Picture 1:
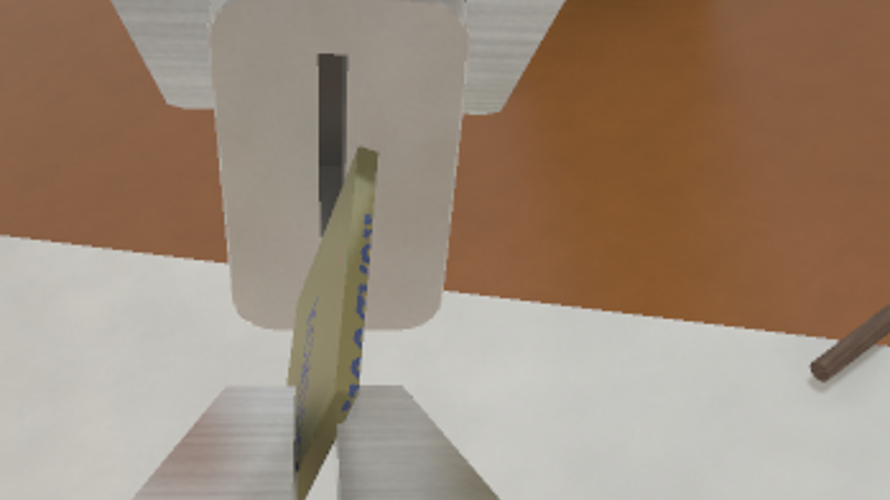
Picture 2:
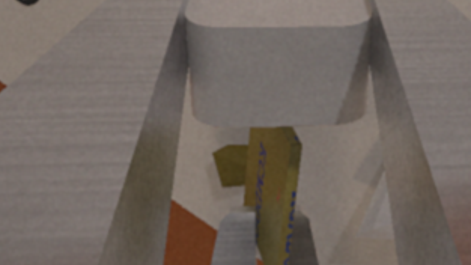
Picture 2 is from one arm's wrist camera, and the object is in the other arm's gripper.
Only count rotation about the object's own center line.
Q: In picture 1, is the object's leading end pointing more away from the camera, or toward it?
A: Away
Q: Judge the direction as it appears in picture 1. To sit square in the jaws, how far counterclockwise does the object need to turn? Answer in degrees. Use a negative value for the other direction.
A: +16
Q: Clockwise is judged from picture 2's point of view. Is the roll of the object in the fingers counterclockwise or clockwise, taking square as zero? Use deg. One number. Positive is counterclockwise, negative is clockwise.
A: +16
